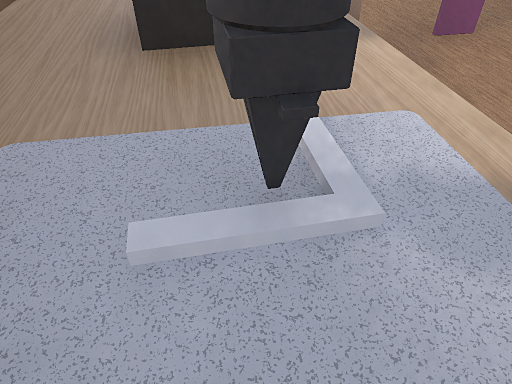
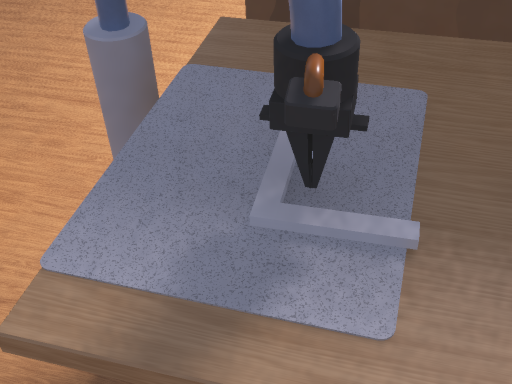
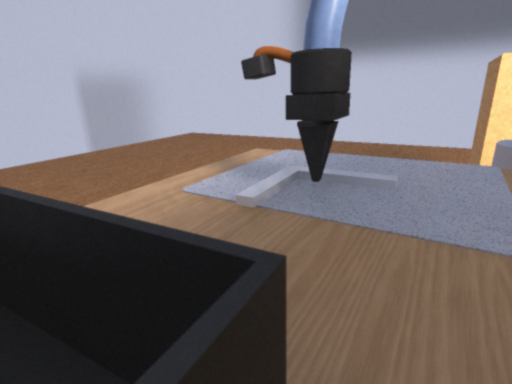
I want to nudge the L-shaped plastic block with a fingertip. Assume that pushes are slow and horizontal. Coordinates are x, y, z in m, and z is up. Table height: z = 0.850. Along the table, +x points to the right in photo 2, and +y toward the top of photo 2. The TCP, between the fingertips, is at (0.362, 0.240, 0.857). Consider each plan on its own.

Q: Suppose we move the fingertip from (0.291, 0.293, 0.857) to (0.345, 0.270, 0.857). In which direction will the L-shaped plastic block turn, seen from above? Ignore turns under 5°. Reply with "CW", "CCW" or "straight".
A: CW

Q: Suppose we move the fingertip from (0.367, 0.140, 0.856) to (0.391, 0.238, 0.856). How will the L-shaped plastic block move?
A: It slides, and turns counterclockwise by about 25° (seen from above).

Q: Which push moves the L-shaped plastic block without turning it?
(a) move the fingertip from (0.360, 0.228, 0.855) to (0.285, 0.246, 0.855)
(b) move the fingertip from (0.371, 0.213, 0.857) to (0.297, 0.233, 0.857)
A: (a)

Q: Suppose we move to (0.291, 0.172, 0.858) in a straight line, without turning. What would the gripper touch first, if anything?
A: The L-shaped plastic block

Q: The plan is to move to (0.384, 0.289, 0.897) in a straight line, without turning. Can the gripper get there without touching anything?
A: Yes.

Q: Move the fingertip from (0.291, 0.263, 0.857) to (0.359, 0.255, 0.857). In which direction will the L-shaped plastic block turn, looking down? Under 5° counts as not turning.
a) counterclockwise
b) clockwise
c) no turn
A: b
